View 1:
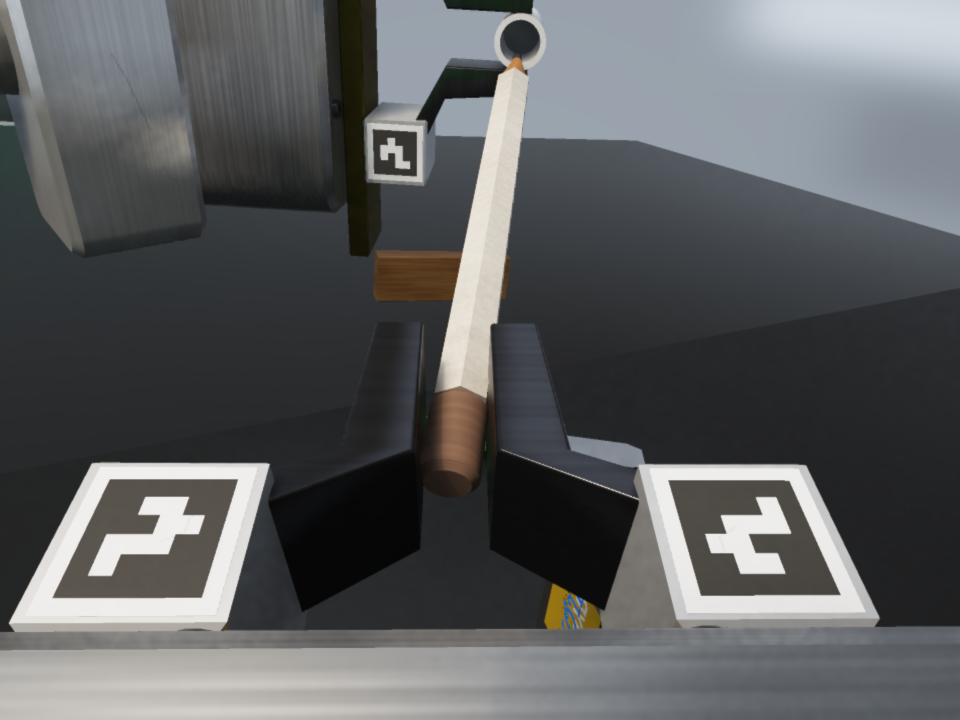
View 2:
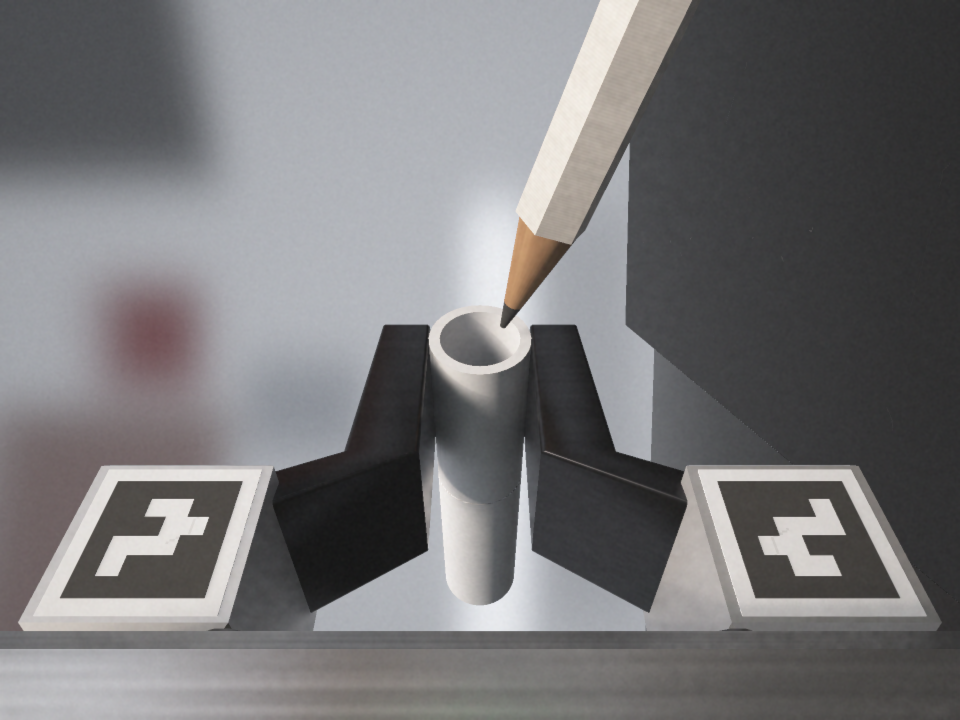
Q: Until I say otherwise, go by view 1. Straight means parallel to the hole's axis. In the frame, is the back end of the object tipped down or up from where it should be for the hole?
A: down
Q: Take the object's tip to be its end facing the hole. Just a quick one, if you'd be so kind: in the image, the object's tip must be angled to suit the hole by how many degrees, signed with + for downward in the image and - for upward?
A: +17°
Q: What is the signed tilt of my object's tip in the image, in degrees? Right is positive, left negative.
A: 2°
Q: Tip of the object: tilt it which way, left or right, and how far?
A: 2° to the left
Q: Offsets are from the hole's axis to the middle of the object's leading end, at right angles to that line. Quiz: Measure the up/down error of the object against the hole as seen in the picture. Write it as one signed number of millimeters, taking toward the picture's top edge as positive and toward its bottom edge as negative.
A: -2.9 mm
